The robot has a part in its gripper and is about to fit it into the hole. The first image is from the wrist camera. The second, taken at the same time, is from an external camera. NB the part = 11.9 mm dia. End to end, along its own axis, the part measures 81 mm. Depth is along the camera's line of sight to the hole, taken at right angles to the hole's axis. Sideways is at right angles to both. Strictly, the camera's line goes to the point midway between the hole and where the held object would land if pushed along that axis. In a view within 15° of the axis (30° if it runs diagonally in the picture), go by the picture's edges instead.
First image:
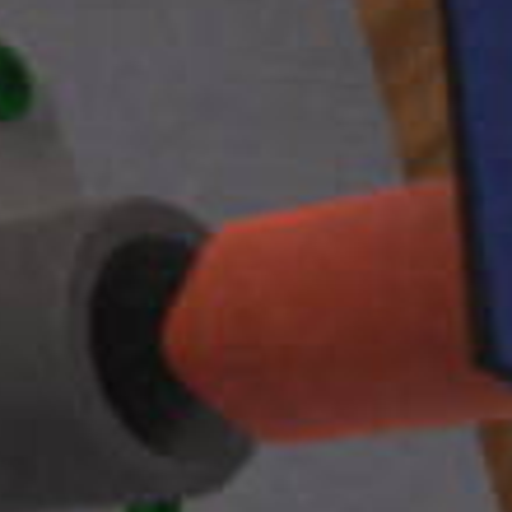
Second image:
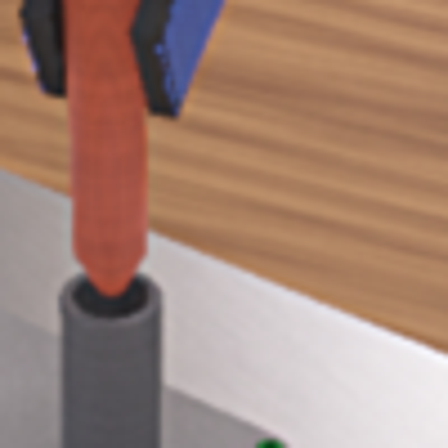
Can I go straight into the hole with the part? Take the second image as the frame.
Yes. It's lined up and straight, so push it straight in.
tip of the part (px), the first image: [188, 347]
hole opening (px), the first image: [171, 350]
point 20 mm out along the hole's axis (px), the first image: [424, 312]
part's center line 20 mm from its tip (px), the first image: [435, 307]
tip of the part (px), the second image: [111, 287]
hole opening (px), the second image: [111, 295]
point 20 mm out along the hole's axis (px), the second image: [111, 191]
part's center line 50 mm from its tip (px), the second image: [104, 9]
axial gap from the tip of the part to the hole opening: 1.5 mm
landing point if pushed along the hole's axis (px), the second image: [111, 295]
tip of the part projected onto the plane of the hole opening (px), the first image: [170, 349]
